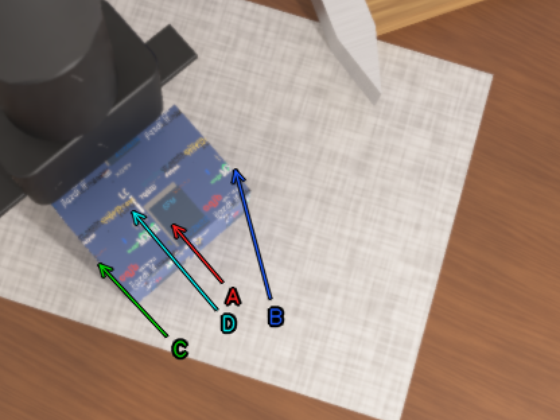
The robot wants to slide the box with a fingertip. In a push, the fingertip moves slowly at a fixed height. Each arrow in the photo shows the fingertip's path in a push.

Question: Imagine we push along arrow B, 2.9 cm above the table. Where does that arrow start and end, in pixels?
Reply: From [270, 298] to [235, 170]

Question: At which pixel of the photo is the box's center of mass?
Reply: [154, 208]

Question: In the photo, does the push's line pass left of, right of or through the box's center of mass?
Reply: Right of it

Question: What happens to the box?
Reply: It slides, and turns counterclockwise by about 30° (seen from above).
